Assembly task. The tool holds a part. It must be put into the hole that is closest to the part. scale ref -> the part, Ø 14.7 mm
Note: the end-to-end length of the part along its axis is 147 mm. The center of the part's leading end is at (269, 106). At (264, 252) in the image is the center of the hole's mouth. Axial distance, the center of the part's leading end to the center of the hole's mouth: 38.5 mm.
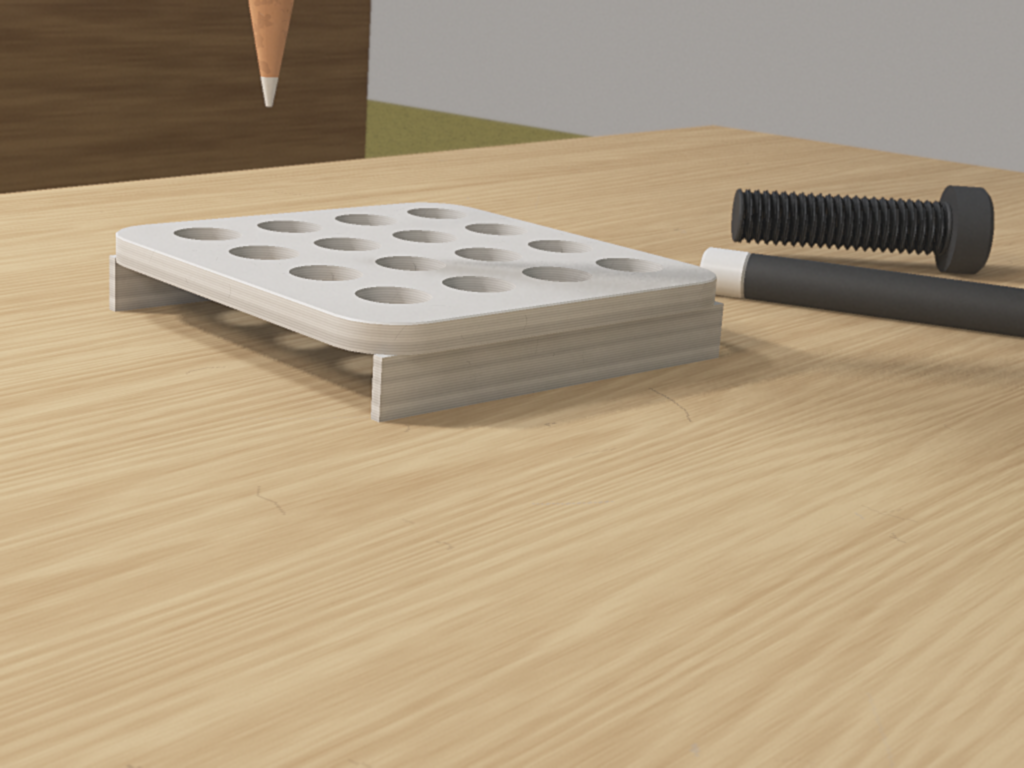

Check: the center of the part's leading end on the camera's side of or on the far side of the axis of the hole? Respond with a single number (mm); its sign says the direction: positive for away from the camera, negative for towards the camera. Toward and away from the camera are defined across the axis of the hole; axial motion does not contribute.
1
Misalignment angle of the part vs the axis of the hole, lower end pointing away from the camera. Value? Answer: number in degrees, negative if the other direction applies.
0
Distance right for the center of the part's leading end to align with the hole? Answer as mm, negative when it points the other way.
0
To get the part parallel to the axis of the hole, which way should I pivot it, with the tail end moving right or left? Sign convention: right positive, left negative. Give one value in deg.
0
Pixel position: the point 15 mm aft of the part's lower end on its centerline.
(270, 47)
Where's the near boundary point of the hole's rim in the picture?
(264, 259)
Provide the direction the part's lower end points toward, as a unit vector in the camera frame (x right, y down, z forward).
[-0.06, 0.96, 0.27]
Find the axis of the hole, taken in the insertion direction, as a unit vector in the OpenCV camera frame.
[-0.06, 0.96, 0.27]
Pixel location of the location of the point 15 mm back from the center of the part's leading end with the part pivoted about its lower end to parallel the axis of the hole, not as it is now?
(270, 47)
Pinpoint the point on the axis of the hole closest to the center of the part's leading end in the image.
(268, 106)
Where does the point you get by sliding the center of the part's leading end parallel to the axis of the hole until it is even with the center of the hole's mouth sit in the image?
(265, 251)
